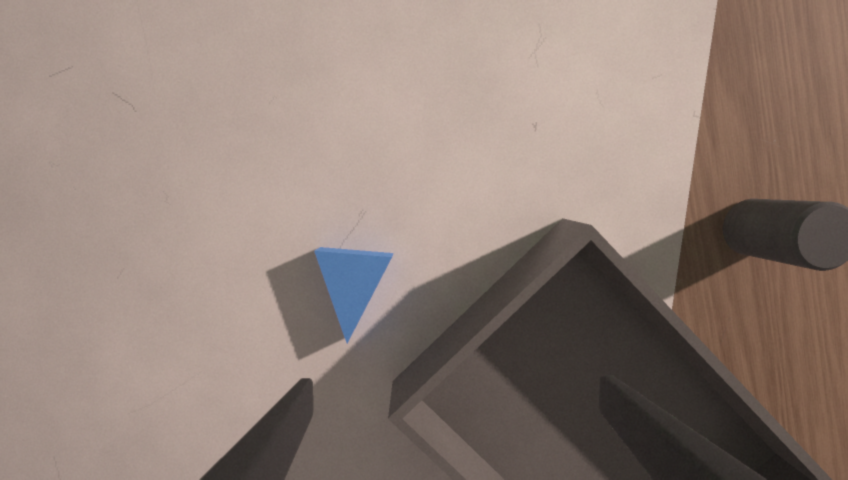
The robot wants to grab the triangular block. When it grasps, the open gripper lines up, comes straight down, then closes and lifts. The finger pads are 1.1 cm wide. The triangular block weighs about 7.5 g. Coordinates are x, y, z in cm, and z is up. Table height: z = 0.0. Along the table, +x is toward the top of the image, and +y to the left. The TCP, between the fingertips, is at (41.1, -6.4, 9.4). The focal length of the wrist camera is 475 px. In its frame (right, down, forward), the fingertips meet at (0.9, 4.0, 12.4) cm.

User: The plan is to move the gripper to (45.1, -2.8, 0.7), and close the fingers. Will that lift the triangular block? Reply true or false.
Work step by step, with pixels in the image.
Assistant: Open fingertips: (271, 219) and (444, 218)
Their height above the table: 0.7 cm
Way in: clear.
Between the pads: nothing. They close 0.8 cm to the side of it.
Answer: false
